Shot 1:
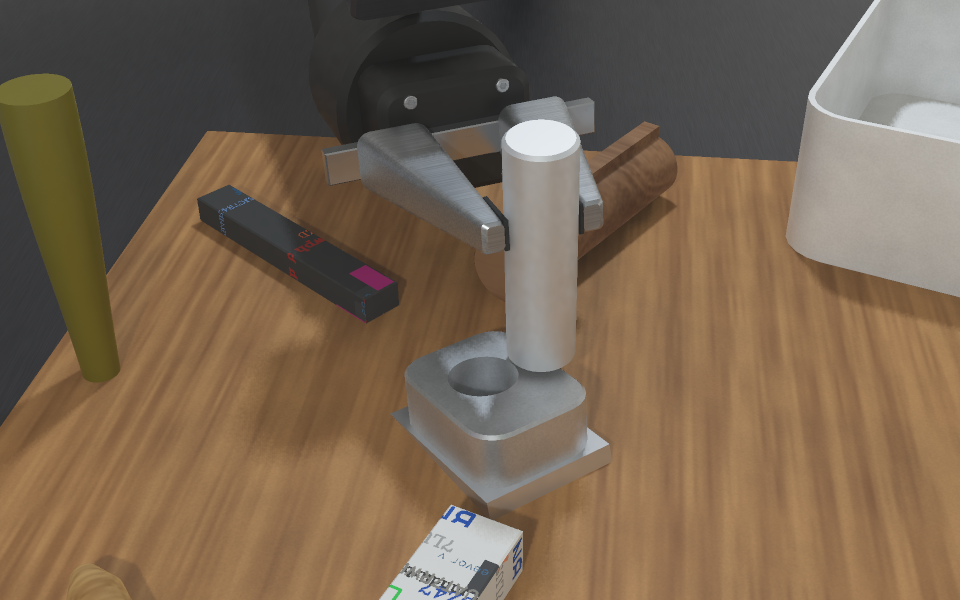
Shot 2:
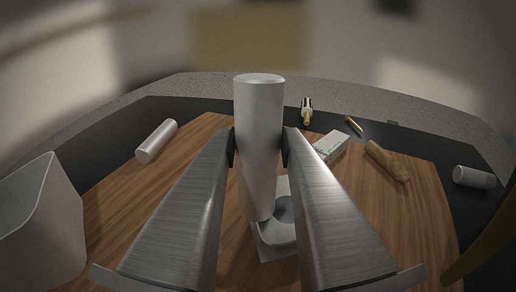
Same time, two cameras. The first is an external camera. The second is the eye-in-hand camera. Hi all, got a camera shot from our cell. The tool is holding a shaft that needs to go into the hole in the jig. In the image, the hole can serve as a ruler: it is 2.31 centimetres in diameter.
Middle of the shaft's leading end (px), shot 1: (540, 351)
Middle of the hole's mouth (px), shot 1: (483, 376)
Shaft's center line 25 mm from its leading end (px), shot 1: (540, 292)
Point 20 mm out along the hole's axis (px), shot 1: (478, 323)
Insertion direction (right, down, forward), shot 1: [0.07, 0.86, 0.50]
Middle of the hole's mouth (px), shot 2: (288, 209)
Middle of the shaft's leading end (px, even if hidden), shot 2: (256, 209)
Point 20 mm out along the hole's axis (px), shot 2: (292, 190)
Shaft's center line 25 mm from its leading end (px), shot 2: (257, 179)
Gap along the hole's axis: 2.6 mm
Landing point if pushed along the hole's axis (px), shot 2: (256, 211)
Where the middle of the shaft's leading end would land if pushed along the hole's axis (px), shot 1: (541, 358)
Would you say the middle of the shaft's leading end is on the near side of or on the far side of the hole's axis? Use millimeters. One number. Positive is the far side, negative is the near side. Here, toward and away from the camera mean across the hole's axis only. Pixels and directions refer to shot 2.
-4.5
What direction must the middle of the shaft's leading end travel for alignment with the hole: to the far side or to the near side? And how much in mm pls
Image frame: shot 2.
4.5 mm to the far side
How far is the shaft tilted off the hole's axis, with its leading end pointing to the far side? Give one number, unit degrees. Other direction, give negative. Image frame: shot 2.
-9
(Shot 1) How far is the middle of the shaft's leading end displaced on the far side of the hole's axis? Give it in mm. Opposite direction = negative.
+8.5
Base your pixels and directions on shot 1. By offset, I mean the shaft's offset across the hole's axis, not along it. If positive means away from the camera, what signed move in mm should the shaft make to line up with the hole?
-8.5 mm
